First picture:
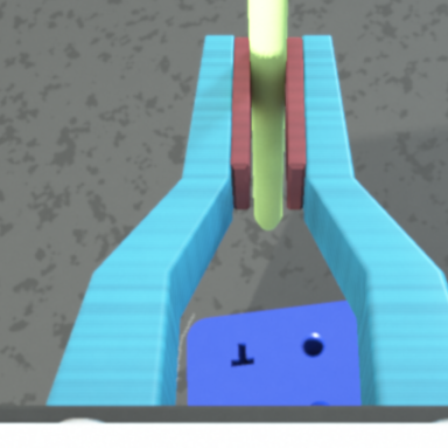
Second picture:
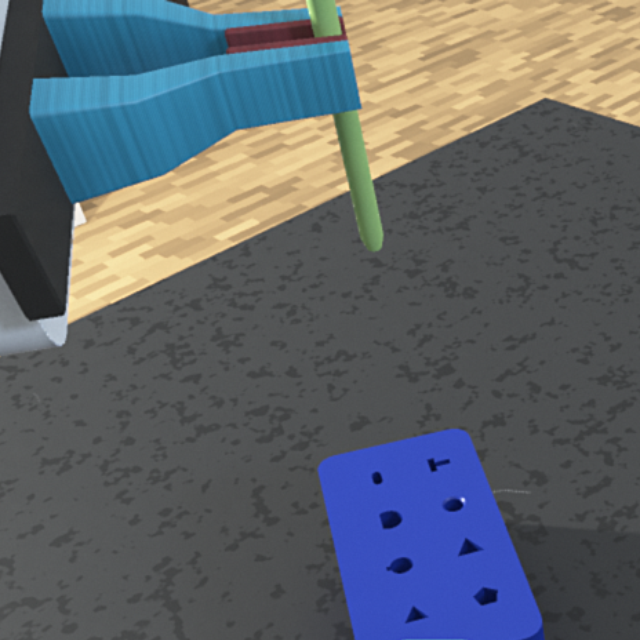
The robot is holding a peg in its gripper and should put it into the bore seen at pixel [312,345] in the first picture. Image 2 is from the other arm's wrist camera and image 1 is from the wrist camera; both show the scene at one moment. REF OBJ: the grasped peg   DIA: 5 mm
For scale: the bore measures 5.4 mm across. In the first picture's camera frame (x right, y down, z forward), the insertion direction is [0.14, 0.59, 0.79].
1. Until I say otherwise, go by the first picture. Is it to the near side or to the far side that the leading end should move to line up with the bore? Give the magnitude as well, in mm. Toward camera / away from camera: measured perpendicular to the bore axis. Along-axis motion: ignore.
6 mm to the far side

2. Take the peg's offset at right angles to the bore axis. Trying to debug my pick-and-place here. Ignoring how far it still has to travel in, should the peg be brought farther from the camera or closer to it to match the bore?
Farther

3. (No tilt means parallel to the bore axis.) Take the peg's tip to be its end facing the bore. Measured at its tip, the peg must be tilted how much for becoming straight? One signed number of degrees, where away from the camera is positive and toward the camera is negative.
-2°

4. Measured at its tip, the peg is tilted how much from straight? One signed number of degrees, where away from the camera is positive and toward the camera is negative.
+2°

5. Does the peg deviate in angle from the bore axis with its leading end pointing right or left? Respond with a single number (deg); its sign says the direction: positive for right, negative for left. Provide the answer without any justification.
-8

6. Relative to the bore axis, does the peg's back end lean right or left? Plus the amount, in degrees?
8 degrees right
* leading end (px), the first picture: x=268, y=222
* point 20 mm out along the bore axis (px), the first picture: x=304, y=315
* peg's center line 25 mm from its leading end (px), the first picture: x=268, y=147
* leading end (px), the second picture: x=374, y=246
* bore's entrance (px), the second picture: x=453, y=503
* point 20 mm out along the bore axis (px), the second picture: x=443, y=447
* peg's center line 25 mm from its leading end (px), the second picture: x=352, y=145
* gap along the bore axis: 79 mm
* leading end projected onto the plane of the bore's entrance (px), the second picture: x=429, y=508
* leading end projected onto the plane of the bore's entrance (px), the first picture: x=313, y=371
